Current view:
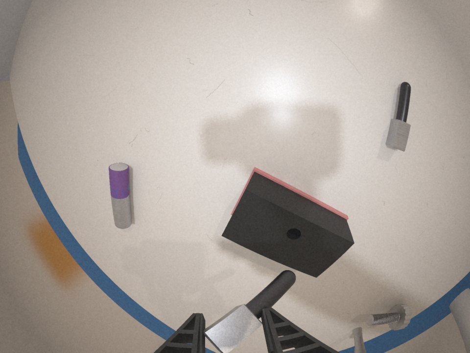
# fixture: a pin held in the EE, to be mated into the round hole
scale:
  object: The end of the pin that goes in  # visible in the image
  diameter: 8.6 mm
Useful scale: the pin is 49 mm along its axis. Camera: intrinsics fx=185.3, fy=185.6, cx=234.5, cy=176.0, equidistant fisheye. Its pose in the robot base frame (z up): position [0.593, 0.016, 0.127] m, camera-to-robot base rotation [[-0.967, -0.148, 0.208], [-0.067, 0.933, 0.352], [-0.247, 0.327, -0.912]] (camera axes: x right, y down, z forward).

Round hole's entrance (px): (293, 234)
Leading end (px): (292, 273)
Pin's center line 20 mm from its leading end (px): (265, 300)
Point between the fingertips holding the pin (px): (232, 315)
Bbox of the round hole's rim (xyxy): [286, 228, 300, 239]
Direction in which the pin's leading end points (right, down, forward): [0.74, -0.32, 0.59]
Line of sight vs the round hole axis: 40.6 degrees
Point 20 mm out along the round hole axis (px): (292, 257)
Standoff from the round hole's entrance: 33 mm
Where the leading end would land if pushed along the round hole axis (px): (294, 230)

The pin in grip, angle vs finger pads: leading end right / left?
Right

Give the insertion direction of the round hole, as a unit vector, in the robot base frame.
[-0.03, -0.08, -1.00]

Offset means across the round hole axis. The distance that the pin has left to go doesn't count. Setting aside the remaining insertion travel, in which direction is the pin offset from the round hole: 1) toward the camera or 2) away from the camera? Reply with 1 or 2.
1

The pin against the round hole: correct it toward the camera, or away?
away

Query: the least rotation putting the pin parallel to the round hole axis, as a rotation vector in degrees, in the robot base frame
[5, -32, 2]

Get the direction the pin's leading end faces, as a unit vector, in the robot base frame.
[-0.55, -0.14, -0.83]

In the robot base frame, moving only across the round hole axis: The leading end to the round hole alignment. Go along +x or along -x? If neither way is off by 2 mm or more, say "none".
none
